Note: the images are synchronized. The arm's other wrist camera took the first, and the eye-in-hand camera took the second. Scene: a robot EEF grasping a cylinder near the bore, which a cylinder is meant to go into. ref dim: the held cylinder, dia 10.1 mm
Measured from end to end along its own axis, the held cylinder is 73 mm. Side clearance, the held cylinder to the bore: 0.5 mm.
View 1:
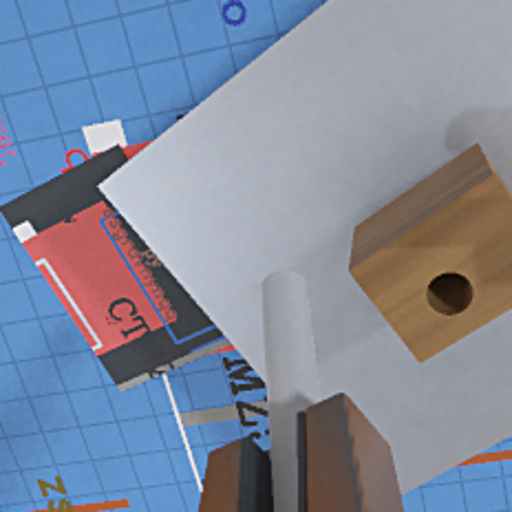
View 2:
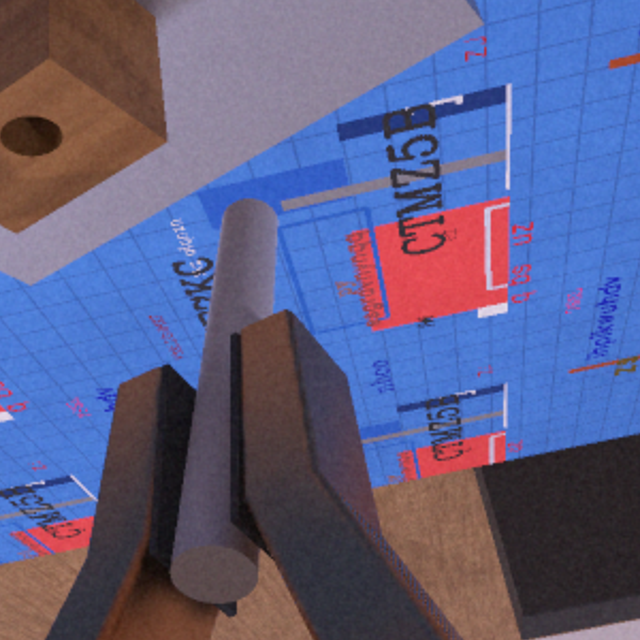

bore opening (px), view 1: (449, 294)
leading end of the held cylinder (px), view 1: (283, 287)
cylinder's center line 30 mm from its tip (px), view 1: (293, 396)
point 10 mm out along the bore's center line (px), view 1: (452, 311)
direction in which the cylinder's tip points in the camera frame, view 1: [-0.10, -0.69, 0.72]
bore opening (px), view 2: (31, 136)
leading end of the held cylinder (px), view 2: (250, 222)
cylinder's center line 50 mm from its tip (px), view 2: (229, 425)
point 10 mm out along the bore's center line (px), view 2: (30, 179)
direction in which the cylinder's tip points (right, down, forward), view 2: [0.05, -0.50, 0.87]
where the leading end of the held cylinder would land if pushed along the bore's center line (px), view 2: (237, 145)
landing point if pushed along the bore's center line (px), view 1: (293, 258)
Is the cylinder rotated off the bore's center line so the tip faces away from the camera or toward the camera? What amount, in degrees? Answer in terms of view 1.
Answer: toward, 21 degrees
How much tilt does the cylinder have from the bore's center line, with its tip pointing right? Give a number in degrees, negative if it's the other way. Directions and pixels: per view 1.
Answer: -11
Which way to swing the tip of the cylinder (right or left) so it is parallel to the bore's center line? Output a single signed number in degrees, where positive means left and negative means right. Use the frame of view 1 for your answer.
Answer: -11
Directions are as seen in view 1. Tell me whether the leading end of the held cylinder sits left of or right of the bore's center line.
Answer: left
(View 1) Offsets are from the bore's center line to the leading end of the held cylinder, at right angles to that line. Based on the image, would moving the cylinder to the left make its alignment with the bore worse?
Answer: Yes
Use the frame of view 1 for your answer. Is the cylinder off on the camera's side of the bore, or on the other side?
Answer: the camera's side
